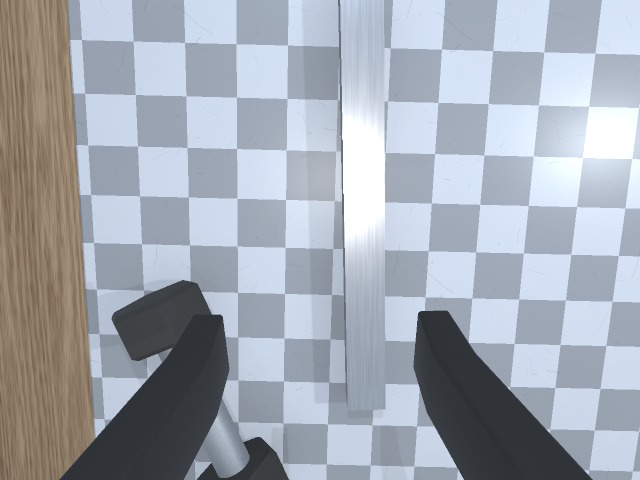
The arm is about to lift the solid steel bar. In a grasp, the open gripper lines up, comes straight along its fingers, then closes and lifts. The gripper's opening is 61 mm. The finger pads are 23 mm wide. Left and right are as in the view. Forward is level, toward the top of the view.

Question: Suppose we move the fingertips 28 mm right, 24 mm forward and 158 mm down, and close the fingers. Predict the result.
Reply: It's held firmly, and lifts cleanly.

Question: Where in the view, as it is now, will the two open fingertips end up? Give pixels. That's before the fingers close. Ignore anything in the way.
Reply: (316, 215) and (408, 214)

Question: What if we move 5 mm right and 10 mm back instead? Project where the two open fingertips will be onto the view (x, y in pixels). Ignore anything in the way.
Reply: (242, 373) and (429, 371)

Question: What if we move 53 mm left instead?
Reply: (61, 344) and (249, 341)

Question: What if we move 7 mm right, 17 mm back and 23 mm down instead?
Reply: (260, 362) and (420, 359)

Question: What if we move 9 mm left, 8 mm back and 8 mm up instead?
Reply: (193, 380) and (391, 376)
